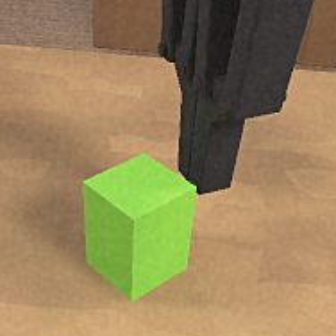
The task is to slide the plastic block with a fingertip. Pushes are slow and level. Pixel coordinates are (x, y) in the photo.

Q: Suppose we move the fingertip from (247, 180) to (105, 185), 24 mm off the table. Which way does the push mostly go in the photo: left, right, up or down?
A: left

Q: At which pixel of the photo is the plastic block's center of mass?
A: (137, 227)

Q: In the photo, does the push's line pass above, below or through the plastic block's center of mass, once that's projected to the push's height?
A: Above it

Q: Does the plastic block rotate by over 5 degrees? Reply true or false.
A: true
